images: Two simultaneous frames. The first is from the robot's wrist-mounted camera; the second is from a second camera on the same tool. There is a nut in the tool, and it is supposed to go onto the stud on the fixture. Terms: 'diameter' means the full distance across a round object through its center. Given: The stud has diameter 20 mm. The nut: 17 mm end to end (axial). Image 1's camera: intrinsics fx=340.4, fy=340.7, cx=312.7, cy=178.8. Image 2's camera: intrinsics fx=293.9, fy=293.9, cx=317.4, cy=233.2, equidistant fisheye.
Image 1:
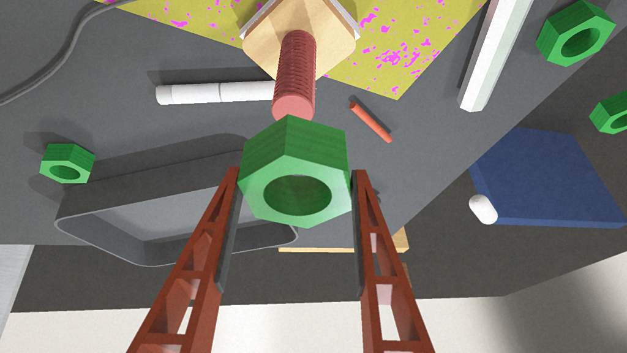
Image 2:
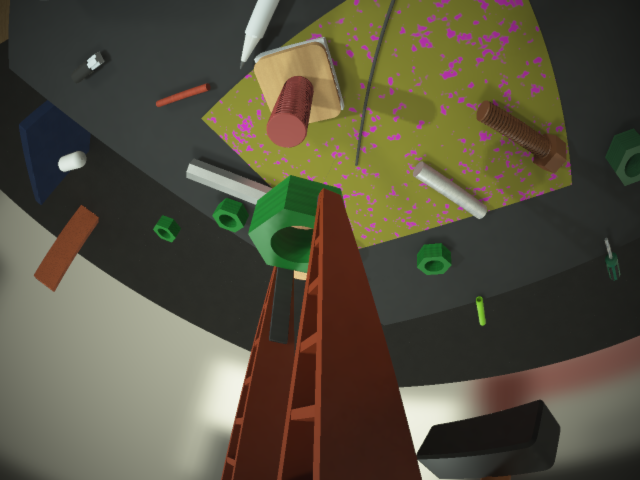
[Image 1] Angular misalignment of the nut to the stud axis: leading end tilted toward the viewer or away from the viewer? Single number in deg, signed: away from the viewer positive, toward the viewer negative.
0
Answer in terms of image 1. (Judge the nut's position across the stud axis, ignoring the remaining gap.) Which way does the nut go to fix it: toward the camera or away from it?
Away from the camera, 16.0 mm.
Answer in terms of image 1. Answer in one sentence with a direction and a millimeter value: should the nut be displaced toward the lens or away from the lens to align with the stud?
It should be displaced 16.0 mm away from the lens.
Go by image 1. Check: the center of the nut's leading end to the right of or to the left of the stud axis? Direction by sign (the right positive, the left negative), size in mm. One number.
4.0
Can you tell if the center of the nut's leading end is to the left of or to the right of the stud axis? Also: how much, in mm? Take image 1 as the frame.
Right, 4.0 mm
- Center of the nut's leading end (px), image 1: (299, 156)
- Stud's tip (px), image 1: (292, 112)
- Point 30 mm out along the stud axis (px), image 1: (287, 161)
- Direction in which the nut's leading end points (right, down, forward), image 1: [0.01, -0.77, 0.64]
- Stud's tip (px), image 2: (286, 131)
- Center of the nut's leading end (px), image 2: (304, 211)
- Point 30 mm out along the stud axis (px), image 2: (276, 167)
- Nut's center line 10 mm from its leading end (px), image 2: (301, 230)
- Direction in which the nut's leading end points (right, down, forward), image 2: [0.05, -0.76, 0.65]
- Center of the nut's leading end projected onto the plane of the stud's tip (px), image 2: (310, 152)
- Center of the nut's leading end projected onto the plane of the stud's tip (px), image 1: (304, 82)
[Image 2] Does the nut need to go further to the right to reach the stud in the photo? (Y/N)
N
